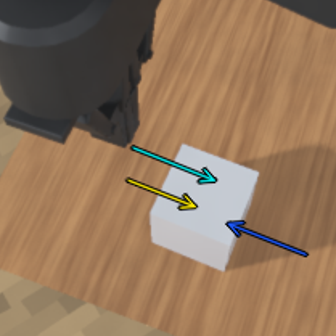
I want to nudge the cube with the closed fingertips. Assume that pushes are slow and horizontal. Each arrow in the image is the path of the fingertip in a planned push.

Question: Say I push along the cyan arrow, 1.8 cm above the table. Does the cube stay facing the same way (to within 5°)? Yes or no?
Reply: No
